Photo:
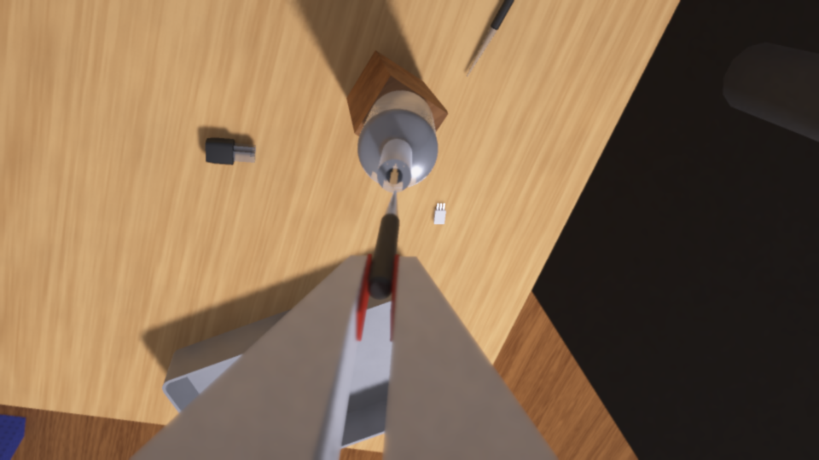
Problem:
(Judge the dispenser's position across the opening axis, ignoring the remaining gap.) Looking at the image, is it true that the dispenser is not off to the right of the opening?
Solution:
No
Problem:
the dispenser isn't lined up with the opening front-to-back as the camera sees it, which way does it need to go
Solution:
forward, toward the camera
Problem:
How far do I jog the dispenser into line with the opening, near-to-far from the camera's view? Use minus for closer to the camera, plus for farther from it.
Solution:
-6.0 mm
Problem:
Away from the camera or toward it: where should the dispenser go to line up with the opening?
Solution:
Toward it
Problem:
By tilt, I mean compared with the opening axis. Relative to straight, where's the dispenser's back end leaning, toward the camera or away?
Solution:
It's leaning toward the camera.
